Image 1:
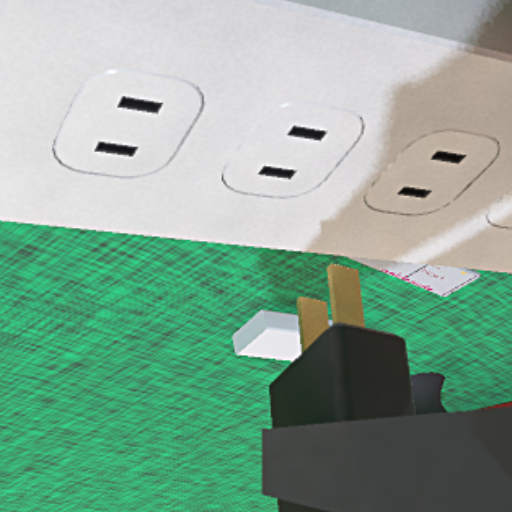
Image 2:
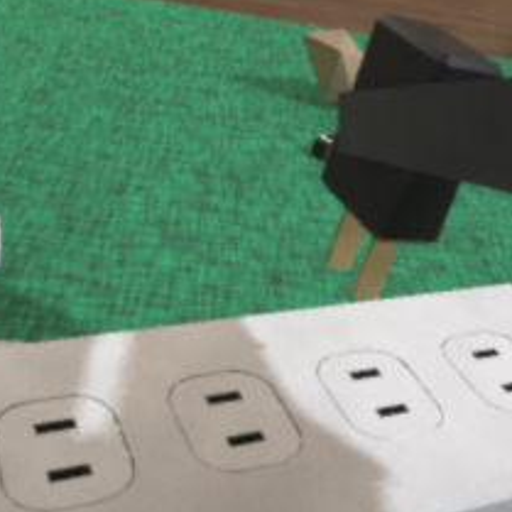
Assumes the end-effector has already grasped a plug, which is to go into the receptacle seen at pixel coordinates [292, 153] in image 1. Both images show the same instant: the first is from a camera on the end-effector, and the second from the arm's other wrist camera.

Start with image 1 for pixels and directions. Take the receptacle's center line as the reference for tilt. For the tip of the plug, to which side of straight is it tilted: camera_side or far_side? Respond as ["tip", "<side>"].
["tip", "far_side"]
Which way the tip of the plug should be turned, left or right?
It should be turned to the left.
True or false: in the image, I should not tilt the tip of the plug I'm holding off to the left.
False
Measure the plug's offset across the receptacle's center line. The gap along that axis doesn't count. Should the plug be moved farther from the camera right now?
No
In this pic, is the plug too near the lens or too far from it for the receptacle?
Too far
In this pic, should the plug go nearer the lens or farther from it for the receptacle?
Nearer
